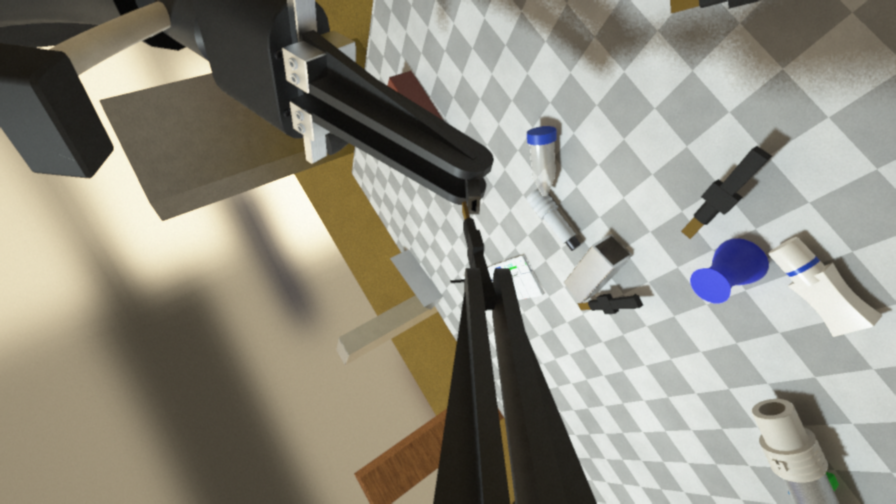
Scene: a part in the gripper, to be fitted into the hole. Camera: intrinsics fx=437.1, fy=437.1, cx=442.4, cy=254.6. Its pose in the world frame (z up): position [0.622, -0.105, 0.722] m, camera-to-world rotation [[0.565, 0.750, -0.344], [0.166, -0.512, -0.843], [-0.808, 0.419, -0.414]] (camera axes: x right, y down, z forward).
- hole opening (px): [474, 205]
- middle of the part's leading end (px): [463, 206]
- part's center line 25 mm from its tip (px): [473, 244]
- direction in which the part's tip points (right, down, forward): [-0.13, -0.69, 0.72]
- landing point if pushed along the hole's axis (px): [463, 206]

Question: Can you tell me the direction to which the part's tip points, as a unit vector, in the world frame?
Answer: [-0.83, -0.27, -0.48]

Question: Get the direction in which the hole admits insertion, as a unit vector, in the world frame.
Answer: [-0.77, -0.25, -0.58]

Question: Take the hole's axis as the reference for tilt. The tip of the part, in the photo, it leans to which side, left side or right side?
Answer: left

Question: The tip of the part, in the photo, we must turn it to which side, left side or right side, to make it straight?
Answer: right

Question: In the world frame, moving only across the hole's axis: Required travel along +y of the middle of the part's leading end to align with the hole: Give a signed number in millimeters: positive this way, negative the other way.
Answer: 0.9
